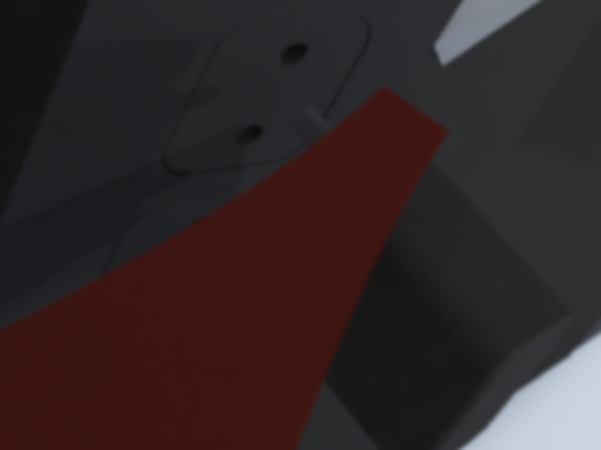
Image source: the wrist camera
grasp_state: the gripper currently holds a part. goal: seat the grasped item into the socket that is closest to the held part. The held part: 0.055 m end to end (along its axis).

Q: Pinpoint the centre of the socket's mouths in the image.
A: [271, 95]
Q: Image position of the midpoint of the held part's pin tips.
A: [281, 154]
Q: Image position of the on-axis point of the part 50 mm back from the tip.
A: [470, 377]
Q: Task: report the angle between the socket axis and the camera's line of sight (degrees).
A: 56°
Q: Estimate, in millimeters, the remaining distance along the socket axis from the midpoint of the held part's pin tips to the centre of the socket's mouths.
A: 9.6 mm
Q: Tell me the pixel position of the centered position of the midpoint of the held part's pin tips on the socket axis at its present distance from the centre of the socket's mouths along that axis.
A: [301, 133]
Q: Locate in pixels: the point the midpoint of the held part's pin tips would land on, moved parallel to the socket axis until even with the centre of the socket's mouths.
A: [251, 115]
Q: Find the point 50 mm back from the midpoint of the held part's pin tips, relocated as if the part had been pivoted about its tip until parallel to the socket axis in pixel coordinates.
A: [458, 384]
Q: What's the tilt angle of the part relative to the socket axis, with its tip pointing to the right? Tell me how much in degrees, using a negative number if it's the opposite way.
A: -2
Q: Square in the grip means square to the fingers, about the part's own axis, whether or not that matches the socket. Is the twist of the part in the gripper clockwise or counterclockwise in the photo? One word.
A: counterclockwise
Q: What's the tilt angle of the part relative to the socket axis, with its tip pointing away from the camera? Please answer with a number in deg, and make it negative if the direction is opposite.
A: -2
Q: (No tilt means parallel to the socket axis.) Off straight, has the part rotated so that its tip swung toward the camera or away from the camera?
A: Toward the camera
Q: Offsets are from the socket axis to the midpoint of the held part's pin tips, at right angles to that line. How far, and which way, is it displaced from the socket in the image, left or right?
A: 4.5 mm left
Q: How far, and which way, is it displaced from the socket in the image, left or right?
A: 4.5 mm left
